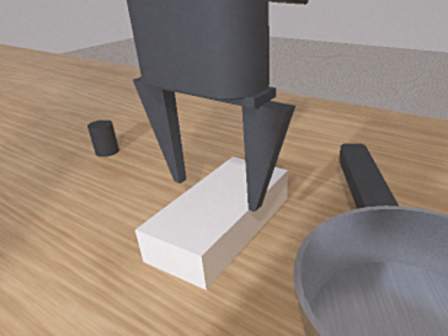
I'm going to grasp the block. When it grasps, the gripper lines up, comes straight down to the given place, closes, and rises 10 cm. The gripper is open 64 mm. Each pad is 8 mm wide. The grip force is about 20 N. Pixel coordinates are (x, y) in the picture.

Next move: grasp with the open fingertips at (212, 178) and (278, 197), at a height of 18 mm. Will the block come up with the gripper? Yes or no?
Yes
